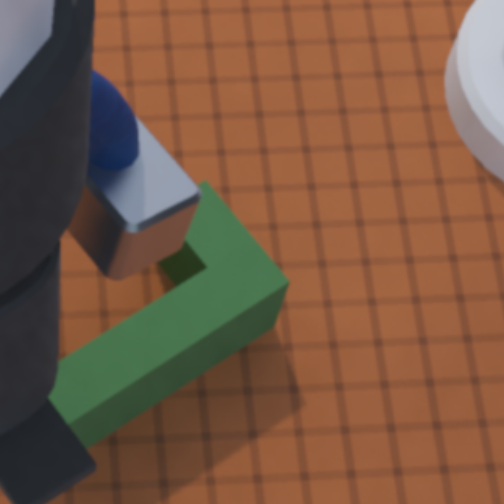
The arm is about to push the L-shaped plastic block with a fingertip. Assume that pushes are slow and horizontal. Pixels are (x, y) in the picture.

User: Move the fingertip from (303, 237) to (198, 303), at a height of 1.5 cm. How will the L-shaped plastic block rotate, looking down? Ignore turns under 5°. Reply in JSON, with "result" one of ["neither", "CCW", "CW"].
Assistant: {"result": "neither"}
